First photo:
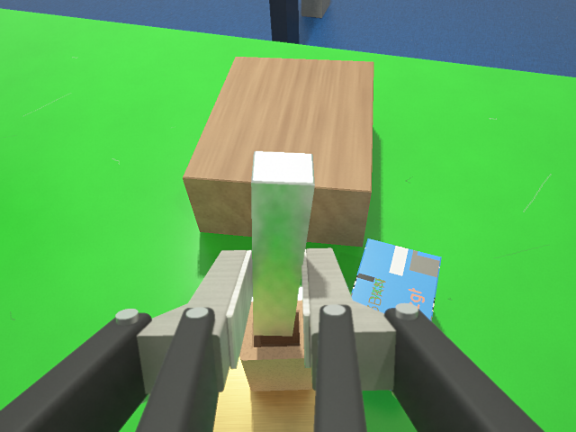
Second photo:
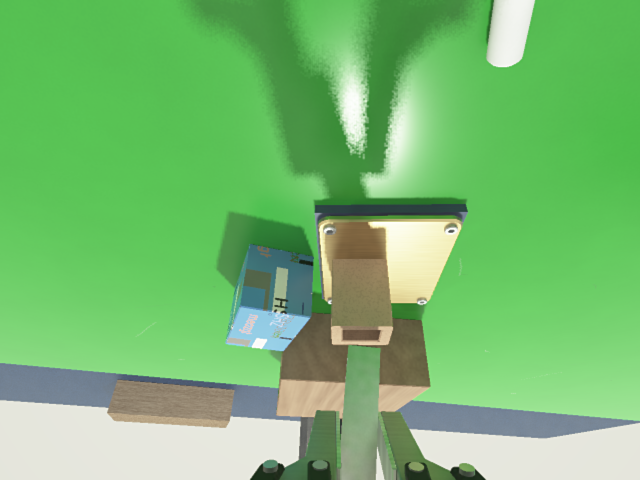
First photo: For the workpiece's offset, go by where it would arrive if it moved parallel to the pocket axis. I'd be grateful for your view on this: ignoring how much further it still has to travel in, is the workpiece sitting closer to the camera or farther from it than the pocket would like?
closer
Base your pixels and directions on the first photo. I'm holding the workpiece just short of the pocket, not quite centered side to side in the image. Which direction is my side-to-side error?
Leftward.
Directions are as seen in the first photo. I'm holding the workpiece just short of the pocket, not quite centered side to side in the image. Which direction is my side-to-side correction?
Rightward.
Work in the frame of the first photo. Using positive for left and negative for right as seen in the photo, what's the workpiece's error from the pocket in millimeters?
+1.0 mm
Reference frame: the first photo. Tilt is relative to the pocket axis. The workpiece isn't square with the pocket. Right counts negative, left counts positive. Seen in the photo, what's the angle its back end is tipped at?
-5°
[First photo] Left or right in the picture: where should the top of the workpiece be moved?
Left
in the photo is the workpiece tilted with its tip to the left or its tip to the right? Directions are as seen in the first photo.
left
